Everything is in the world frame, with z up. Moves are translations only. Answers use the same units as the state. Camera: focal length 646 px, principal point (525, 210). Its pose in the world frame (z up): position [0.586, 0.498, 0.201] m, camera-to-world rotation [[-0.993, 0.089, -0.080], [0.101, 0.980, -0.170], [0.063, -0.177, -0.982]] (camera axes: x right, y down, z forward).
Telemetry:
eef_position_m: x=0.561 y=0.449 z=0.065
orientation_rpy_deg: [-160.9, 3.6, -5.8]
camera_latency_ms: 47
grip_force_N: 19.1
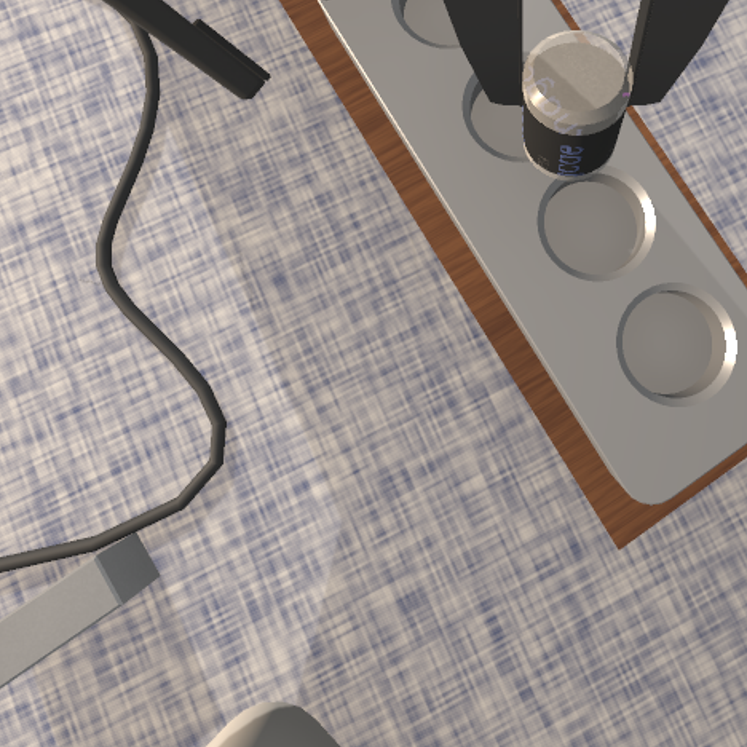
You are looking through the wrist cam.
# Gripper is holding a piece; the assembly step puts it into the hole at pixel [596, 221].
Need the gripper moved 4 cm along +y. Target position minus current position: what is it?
x=0.000 y=0.040 z=0.000
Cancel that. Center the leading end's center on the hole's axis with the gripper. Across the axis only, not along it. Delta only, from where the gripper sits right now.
x=-0.007 y=0.019 z=0.000
